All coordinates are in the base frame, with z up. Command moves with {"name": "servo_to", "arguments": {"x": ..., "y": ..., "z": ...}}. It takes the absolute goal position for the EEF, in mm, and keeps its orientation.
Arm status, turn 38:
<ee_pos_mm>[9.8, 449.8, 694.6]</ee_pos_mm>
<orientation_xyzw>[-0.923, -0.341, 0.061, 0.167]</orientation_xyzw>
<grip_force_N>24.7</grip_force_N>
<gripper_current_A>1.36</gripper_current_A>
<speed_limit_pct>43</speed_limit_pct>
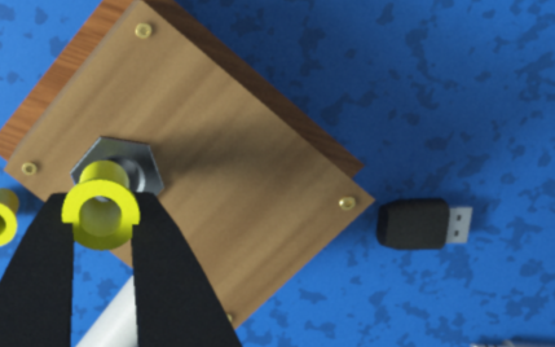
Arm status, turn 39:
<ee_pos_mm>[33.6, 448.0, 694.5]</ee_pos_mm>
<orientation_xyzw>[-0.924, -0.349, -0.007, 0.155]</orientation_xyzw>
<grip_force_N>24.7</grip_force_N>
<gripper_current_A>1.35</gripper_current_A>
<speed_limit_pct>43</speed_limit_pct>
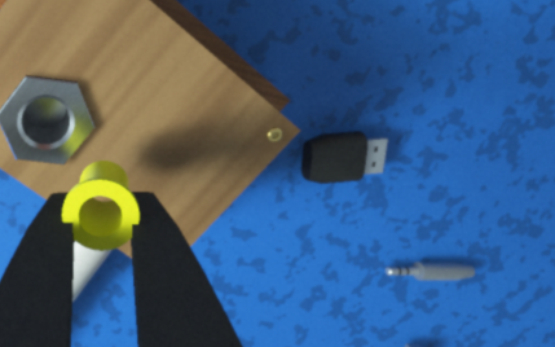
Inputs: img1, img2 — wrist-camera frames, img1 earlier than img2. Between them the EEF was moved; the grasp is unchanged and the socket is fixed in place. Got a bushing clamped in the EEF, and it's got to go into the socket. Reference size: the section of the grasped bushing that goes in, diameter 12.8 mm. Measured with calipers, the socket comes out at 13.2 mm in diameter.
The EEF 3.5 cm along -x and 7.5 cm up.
{"name": "servo_to", "arguments": {"x": -1.4, "y": 448.0, "z": 769.5}}
